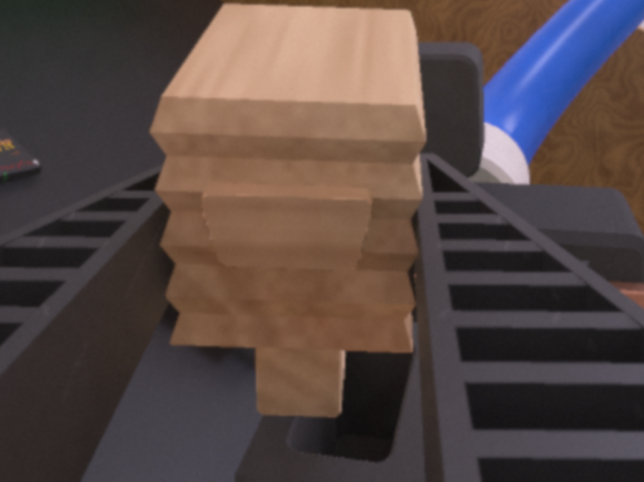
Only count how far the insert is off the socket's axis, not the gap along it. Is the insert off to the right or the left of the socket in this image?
The left
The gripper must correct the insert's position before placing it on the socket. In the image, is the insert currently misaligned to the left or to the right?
To the left
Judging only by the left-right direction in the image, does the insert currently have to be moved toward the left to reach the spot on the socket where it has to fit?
No
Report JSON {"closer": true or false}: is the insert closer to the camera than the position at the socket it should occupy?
{"closer": false}
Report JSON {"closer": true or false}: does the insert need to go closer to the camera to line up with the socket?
{"closer": true}
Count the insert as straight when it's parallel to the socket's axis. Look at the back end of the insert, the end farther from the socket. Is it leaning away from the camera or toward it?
Toward it
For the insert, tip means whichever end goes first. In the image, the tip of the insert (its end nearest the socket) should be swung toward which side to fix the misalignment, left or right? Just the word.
right
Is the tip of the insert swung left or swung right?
It's swung left.
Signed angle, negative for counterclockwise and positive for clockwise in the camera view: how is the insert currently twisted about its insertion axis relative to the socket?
-11°
